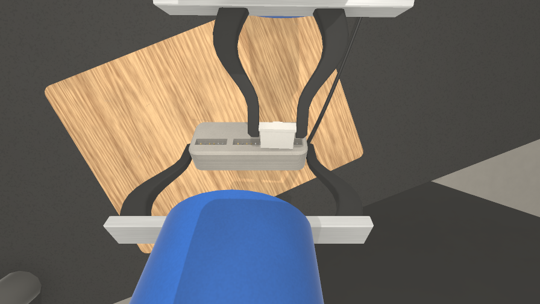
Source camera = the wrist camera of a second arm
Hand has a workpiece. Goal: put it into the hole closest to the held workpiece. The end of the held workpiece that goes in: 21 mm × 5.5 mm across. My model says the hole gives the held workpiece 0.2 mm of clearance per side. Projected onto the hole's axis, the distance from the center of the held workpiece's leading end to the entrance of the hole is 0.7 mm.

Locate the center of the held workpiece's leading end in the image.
[276, 145]
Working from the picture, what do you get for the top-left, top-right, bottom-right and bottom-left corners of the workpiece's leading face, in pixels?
[261, 142], [292, 143], [292, 149], [260, 148]
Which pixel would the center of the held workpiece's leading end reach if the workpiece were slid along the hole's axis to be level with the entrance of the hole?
[276, 146]
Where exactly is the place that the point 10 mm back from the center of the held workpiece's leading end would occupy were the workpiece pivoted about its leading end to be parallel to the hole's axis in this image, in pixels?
[277, 134]
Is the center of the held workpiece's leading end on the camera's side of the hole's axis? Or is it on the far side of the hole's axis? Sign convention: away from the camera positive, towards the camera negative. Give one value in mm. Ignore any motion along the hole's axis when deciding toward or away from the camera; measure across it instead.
-4.9
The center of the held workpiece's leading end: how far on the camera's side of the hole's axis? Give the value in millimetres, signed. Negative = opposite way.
4.9
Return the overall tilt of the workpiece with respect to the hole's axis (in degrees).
1.9
